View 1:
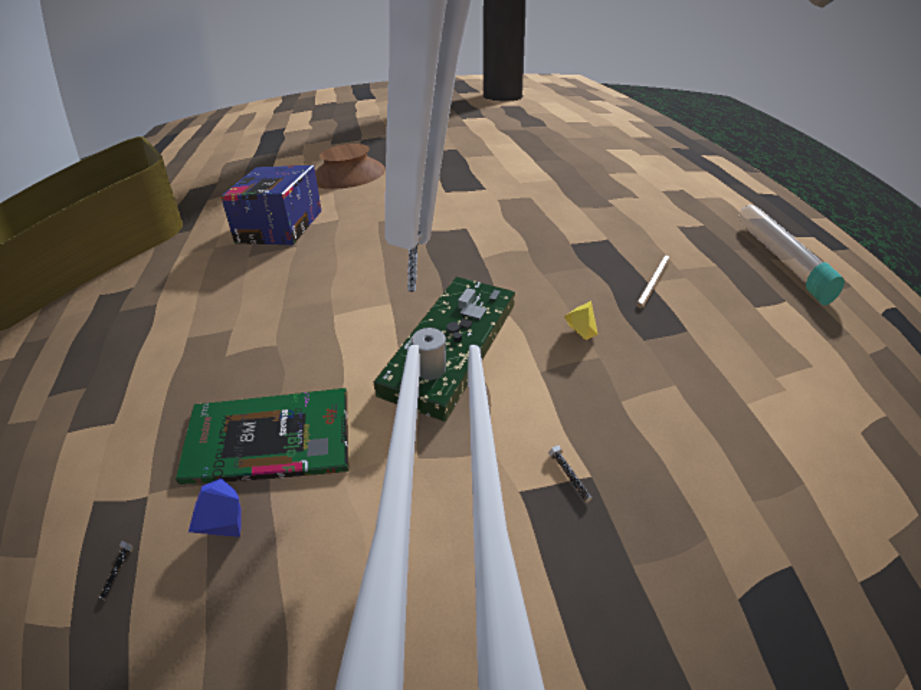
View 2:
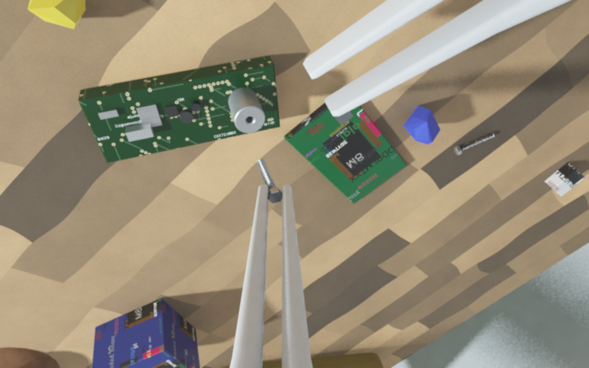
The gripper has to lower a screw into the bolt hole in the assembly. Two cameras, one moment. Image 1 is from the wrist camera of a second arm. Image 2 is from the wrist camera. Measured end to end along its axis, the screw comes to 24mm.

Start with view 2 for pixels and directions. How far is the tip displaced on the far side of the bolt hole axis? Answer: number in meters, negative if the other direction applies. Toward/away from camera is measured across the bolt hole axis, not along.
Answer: 0.0056

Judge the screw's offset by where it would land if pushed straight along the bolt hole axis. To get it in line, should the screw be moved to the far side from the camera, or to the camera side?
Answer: To the camera side, 5.6 mm.

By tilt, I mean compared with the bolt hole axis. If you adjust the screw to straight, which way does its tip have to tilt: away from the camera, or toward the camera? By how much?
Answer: Toward the camera, 7 degrees

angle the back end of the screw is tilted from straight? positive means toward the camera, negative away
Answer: +7°

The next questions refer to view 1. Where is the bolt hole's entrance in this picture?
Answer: (428, 338)

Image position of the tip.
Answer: (411, 289)

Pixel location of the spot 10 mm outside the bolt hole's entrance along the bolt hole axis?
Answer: (426, 317)

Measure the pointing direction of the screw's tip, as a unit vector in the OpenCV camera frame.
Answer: [-0.09, 0.69, 0.72]

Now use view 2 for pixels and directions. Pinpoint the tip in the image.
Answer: (260, 161)

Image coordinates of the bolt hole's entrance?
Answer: (250, 120)

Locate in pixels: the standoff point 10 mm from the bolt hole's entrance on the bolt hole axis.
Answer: (255, 134)

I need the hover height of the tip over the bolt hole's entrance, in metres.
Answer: 0.0200 m

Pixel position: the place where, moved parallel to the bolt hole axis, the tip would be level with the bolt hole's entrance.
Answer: (250, 132)

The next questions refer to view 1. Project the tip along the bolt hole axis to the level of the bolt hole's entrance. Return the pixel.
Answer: (415, 333)

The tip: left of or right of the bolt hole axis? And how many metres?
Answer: Left, 0.0046 m

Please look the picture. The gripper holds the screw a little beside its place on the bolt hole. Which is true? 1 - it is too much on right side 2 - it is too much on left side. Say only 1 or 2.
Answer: 2
